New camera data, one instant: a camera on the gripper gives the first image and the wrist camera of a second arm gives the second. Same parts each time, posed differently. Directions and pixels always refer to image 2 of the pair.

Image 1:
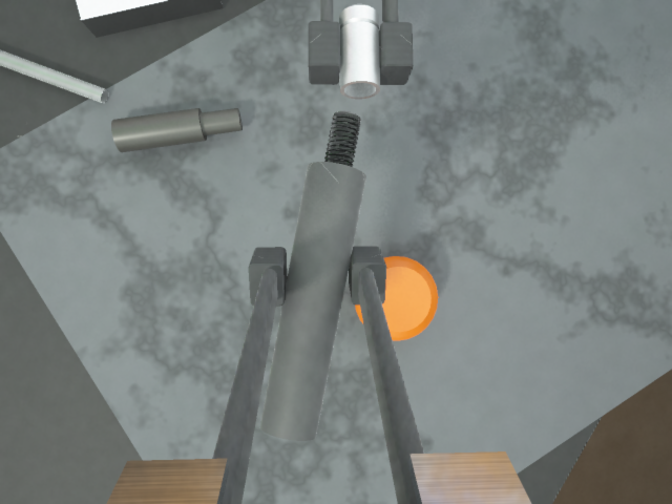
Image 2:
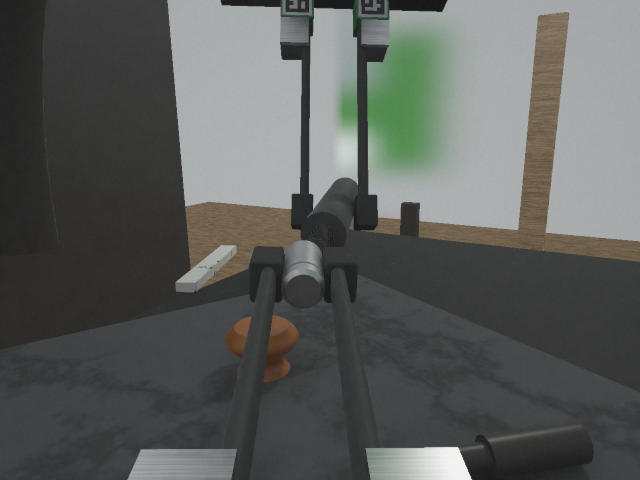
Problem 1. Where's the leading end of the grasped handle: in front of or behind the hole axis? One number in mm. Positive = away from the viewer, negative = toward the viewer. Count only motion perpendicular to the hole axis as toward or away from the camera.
+1

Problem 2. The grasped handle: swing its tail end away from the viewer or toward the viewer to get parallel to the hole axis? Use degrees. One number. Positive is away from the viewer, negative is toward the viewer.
-1

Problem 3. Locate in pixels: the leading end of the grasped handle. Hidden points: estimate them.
(315, 250)

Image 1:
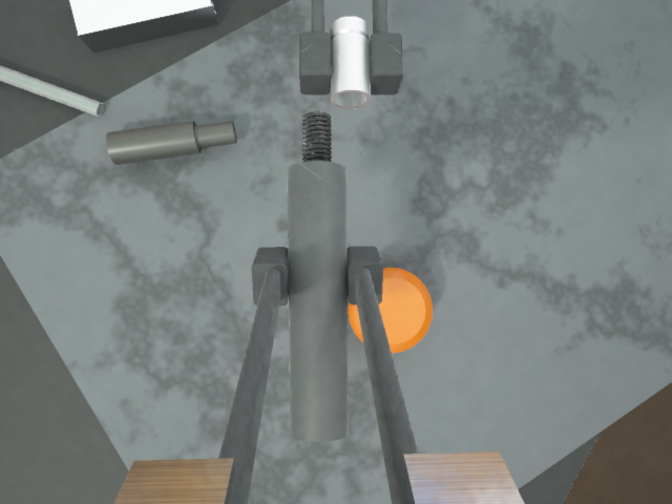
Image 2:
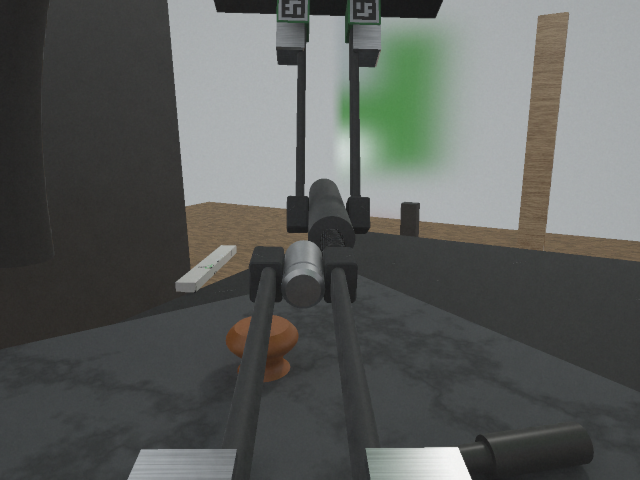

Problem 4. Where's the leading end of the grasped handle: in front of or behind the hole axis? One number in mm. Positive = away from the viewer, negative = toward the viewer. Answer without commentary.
+2

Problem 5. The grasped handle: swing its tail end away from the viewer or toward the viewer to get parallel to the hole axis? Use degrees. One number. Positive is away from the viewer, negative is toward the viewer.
0

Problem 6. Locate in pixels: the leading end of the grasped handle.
(334, 255)

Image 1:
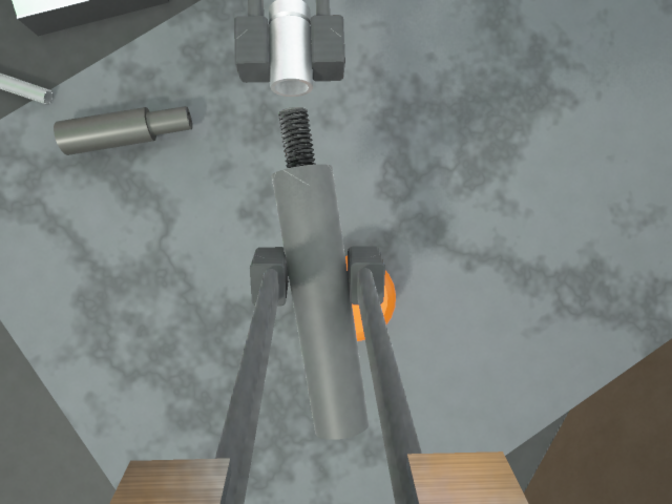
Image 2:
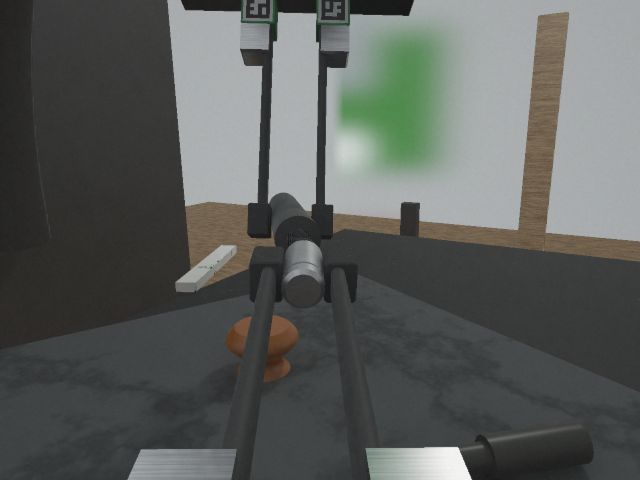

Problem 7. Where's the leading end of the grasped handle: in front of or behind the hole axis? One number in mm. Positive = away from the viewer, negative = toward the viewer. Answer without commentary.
0

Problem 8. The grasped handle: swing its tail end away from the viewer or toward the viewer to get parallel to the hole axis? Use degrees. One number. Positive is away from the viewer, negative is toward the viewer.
-6

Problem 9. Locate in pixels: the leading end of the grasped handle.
(303, 250)

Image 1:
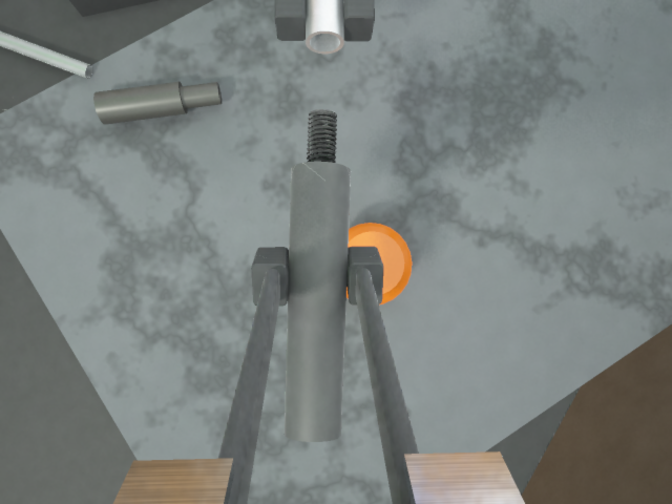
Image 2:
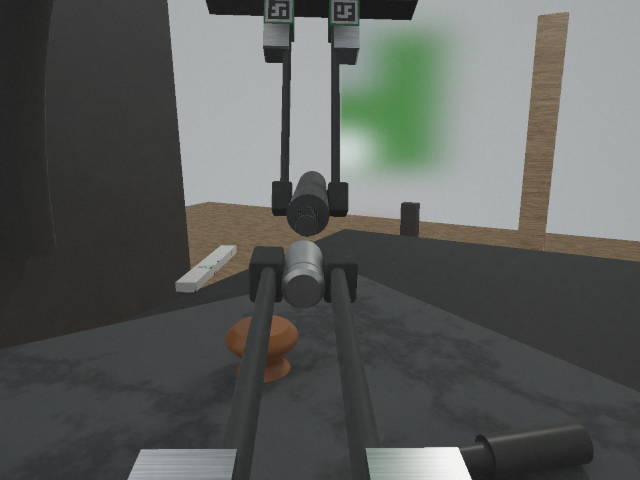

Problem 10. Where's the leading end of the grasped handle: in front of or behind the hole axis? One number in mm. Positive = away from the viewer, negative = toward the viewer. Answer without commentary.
-3

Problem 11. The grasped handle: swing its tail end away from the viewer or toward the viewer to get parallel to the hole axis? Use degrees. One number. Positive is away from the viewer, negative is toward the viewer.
-2

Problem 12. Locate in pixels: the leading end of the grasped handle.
(306, 226)

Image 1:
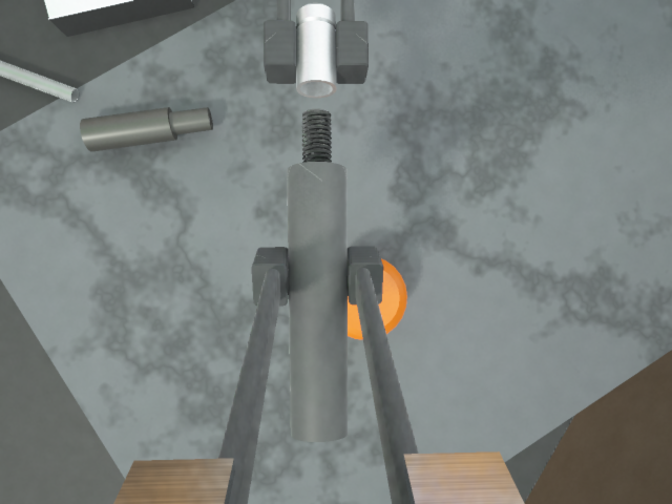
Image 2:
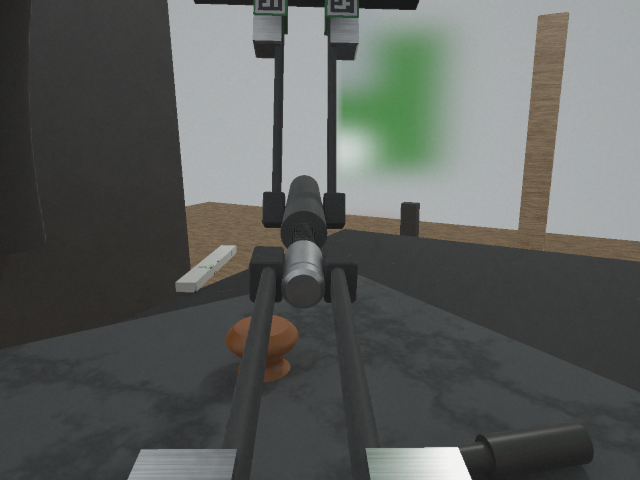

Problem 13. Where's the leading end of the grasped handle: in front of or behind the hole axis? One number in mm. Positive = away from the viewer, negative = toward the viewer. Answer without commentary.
0

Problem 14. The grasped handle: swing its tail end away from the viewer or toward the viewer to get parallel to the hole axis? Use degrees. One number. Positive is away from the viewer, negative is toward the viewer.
0

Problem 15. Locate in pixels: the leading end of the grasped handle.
(303, 249)
